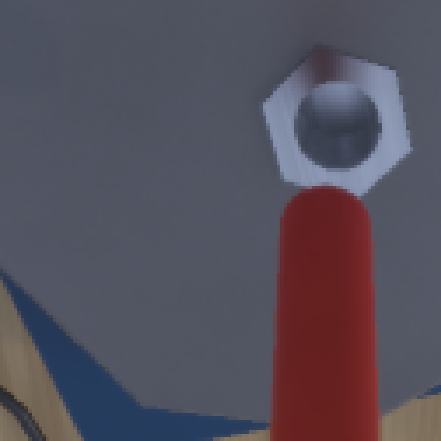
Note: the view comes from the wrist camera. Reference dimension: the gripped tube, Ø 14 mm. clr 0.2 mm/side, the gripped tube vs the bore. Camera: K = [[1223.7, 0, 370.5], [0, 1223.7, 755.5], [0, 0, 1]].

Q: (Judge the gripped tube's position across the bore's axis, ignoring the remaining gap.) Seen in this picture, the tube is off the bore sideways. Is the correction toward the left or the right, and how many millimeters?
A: Toward the right, 2 mm
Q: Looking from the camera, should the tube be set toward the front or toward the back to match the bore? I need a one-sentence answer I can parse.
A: It should be set toward the front.
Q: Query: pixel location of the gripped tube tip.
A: (325, 229)
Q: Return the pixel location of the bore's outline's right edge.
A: (380, 127)
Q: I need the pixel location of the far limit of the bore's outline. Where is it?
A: (337, 170)
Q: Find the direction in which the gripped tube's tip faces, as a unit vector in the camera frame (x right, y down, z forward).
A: [-0.02, -0.79, 0.62]
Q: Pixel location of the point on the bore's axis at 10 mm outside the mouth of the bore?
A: (337, 156)
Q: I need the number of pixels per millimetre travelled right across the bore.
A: 6.1
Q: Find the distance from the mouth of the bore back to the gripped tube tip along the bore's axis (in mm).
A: 27 mm
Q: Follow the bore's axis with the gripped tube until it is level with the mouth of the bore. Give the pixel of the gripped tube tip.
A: (325, 143)
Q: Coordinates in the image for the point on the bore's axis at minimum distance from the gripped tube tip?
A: (338, 212)
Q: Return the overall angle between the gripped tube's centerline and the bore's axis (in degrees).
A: 0 degrees
